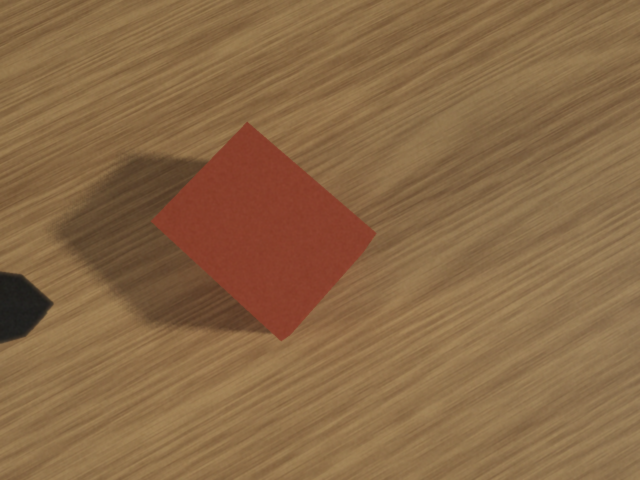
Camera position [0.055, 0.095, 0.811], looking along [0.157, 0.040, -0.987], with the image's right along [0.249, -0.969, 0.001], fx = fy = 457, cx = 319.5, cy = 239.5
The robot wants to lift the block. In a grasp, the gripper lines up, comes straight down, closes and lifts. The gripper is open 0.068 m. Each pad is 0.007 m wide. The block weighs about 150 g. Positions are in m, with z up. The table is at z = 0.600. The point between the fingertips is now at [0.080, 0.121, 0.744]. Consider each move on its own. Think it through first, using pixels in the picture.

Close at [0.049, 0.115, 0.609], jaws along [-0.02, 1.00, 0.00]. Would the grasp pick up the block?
Open fingertips: [195, 300] and [347, 336]
Their height above the table: 0.009 m
Way in: clear.
The fingers overlap it by 0.041 m from their tips.
They meet a corner or a slope.
That's too steep for friction to hold.
Answer: No.

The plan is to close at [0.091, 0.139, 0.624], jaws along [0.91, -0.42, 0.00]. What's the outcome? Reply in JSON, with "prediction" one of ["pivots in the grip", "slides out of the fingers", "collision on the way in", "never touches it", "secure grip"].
Open fingertips: [185, 266] and [291, 144]
Their height above the table: 0.024 m
Way in: clear.
The fingers overlap it by 0.027 m from their tips.
Width at the pads: 0.050 m
Once gripped, the pads press on it head-on.
Weight: about 150 g
Center of mass: [270, 238], 0.020 m horizontally from the middle of where it's gripped
The pads can hold that.
Answer: {"prediction": "secure grip"}

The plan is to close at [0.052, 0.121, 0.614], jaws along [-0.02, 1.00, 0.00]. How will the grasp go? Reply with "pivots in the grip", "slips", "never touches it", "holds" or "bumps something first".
Open fingertips: [182, 289] and [336, 326]
Their height above the table: 0.014 m
Way in: clear.
The fingers overlap it by 0.037 m from their tips.
They meet a corner or a slope.
That's too steep for friction to hold.
Answer: slips

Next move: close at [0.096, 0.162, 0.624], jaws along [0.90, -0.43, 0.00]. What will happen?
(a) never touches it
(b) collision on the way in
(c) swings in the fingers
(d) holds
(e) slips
Open fingertips: [135, 241] and [244, 122]
Their height above the table: 0.024 m
Way in: clear.
Between the pads: nothing. They close 0.007 m to the side of it.
Answer: a
